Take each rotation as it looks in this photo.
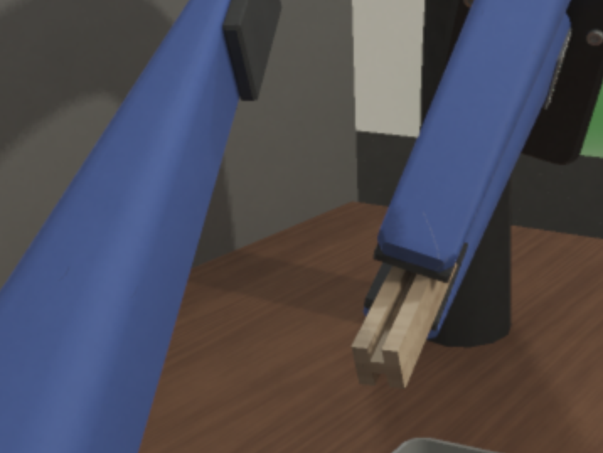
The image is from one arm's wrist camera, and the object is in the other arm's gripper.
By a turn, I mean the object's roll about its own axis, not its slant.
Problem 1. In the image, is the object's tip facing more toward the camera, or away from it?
Toward

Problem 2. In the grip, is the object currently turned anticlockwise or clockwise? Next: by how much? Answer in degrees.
19° anticlockwise
